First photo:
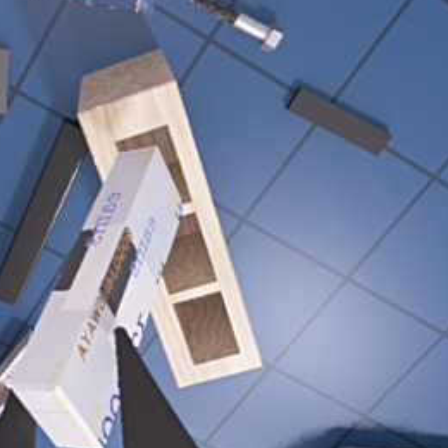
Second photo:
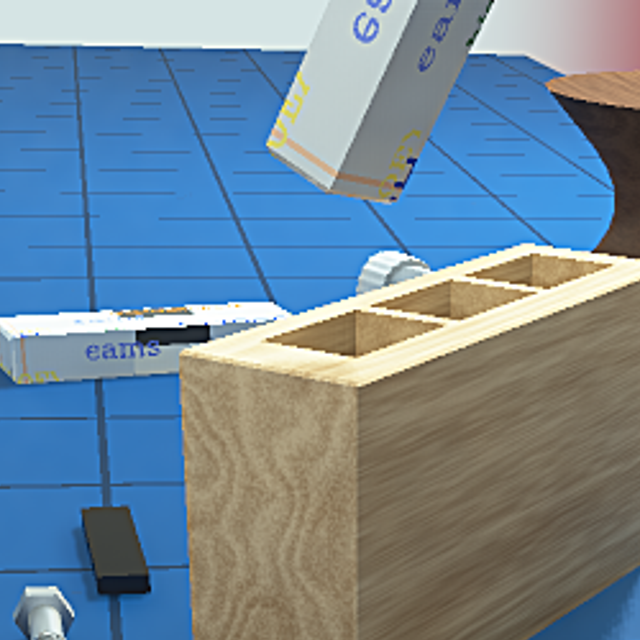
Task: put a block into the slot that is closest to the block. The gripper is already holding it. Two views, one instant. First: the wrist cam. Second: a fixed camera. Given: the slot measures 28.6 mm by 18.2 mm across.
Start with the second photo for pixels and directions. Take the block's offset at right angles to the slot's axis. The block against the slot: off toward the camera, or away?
toward the camera

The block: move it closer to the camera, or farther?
Farther

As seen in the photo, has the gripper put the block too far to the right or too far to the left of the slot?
It has put it too far to the left.

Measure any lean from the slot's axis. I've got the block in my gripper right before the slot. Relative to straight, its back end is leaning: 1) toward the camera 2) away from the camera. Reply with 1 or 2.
1

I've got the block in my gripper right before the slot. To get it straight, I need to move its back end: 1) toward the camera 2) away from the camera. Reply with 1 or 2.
2

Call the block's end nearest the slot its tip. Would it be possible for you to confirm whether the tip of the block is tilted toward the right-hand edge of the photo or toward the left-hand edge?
It is tilted toward the left-hand edge.

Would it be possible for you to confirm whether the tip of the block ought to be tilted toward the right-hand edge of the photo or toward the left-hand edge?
It ought to be tilted toward the right-hand edge.

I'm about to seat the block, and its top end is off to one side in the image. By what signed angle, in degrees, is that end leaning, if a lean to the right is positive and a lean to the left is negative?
26°
